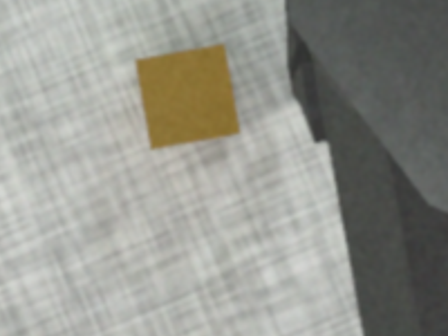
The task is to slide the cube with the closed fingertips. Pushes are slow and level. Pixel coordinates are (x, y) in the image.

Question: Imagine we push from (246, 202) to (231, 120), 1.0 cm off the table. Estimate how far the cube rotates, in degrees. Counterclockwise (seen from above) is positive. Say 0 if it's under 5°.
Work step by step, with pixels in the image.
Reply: In the image, it goes mostly up.
The center of mass is at (186, 99).
The push's line passes right of the center of mass.
Pushing up, right of the center of mass, turns it counterclockwise.
Answer: 22
